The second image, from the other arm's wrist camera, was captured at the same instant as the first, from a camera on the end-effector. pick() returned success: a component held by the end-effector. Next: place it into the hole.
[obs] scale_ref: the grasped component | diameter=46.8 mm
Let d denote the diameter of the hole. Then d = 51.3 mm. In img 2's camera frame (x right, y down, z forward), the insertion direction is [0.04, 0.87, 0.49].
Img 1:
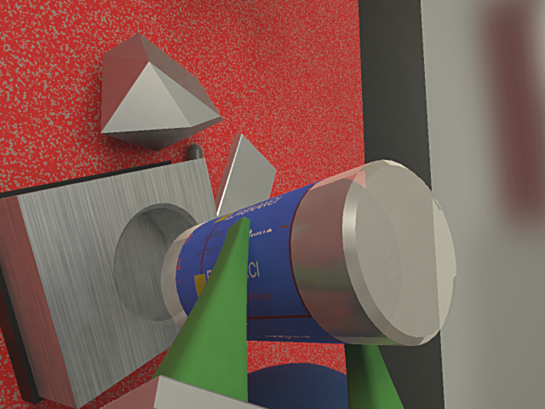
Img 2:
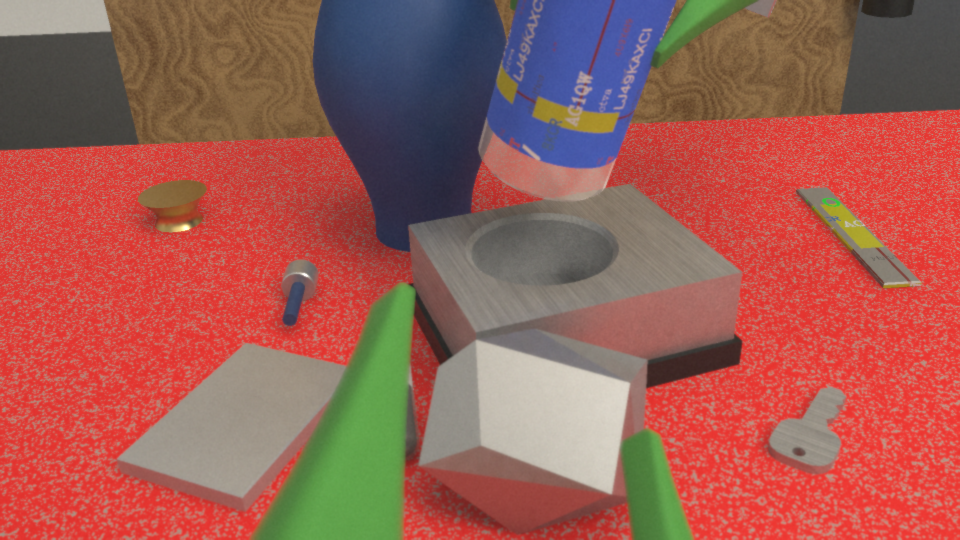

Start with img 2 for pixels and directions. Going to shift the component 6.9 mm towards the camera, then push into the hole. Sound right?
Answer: Not yet. Tilt the component's back end 16.0° left and 5.8° away from the camera, pivoting on its leading end. Then make that move, and push it straight in.
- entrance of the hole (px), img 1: [166, 263]
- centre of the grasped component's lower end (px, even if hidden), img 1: [211, 280]
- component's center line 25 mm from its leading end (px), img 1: [246, 274]
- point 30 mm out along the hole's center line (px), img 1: [215, 263]
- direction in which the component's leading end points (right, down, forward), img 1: [-0.63, 0.22, 0.74]
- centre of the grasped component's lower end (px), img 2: [541, 167]
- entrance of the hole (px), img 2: [541, 246]
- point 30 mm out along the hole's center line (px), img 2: [541, 169]
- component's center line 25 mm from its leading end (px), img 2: [562, 103]
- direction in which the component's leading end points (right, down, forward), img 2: [-0.23, 0.78, 0.58]
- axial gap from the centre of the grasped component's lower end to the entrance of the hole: 28.0 mm
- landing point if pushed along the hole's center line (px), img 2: [541, 237]
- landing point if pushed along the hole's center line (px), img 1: [165, 278]
